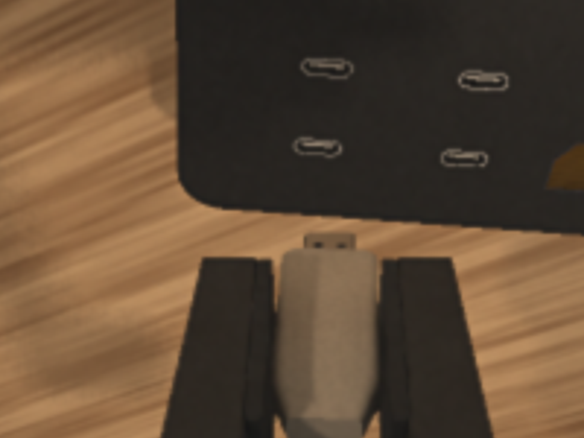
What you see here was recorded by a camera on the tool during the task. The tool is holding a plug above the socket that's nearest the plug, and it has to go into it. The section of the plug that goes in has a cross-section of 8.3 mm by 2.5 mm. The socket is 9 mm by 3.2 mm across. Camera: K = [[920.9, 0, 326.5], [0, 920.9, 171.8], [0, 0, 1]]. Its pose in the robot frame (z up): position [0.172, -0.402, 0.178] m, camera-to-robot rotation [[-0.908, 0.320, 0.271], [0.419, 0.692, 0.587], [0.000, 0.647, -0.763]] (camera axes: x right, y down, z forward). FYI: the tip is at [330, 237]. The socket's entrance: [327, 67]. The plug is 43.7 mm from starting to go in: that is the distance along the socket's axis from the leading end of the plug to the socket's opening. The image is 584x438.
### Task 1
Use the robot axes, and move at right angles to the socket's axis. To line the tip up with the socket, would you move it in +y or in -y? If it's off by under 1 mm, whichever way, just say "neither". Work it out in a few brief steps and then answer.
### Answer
Move right ≈ -0.5 mm, along [-0.91, 0.42, 0.00]
Move away from the camera ≈ -2.7 mm, along [0.42, 0.91, 0.00]
y: -0.5 × 0.42 + -2.7 × 0.91 = -2.7 mm
Answer: -y
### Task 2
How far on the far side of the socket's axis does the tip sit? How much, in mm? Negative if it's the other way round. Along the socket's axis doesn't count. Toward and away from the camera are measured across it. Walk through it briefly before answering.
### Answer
Tip at [330, 237], socket at [327, 67]
Gap along the axis ≈ 43.7 mm
Pushed straight in, it lands at [329, 79]
Its miss has a component of 11.6 px away from the camera
Scale that way ≈ 4.3 px/mm
Offset = 11.6 / 4.3 = 2.7 mm
Answer: 2.7
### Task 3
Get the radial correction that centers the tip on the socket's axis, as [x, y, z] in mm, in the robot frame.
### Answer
[-0.6, -2.7, 0.0]
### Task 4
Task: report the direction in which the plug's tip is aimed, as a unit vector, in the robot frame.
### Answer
[-0.01, 0.05, -1.00]
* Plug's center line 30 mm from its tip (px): [325, 389]
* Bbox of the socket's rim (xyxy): [303, 59, 350, 76]
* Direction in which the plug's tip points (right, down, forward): [0.02, -0.62, 0.79]
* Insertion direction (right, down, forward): [0.00, -0.65, 0.76]
